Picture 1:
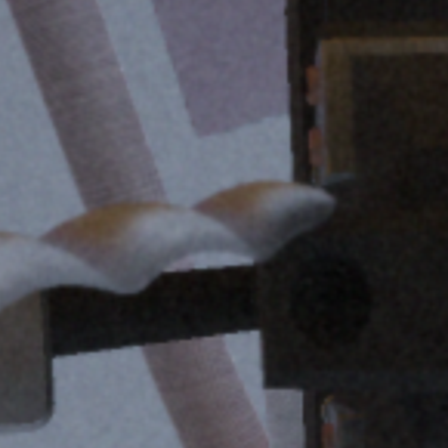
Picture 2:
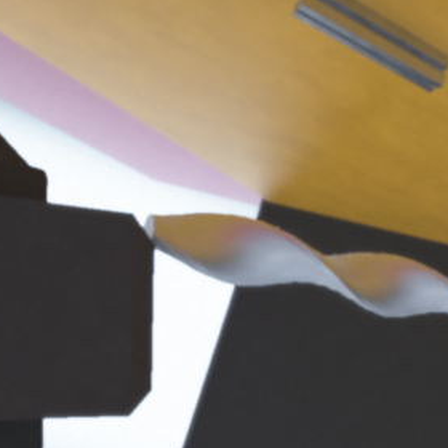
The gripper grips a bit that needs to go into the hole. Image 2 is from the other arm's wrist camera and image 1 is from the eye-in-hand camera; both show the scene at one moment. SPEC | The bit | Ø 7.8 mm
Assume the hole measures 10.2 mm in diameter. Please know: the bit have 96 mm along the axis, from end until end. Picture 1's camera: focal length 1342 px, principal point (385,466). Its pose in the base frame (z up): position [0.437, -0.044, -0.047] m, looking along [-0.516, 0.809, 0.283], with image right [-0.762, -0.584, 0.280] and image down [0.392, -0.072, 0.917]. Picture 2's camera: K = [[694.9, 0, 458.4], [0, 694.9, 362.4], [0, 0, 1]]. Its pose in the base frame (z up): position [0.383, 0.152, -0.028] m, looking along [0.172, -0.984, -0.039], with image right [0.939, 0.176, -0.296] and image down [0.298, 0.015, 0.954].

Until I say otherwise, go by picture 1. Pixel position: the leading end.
(305,212)

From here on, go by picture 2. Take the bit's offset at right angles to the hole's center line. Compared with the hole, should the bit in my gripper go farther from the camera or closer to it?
It should go farther from the camera.

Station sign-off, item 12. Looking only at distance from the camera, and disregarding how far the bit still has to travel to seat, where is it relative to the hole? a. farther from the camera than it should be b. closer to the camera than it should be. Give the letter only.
b

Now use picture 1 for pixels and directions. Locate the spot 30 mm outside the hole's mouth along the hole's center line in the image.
(143,313)

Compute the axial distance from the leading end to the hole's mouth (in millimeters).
0

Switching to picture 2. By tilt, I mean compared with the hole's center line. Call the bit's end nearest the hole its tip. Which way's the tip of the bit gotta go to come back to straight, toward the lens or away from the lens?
Toward

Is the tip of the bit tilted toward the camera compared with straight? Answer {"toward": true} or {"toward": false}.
{"toward": false}

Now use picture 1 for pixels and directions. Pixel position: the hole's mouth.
(329,300)

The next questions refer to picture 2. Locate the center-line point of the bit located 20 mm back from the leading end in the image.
(327,271)

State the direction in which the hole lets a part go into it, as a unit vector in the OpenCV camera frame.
[-0.82, -0.02, -0.57]

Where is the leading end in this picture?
(147,229)

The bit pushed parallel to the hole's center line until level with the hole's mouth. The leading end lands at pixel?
(143,229)

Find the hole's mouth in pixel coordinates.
(137,318)

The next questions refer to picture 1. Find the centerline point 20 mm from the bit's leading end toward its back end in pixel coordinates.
(184,236)

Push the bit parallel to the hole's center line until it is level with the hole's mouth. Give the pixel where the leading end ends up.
(308,212)

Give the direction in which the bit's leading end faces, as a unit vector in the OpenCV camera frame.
[0.51, -0.27, 0.82]

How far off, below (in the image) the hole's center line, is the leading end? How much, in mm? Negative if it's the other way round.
-9

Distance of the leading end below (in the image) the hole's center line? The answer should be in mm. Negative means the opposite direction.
-9

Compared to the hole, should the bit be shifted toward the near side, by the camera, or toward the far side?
Toward the near side, 2 mm.

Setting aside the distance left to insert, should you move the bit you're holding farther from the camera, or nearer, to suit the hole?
Nearer
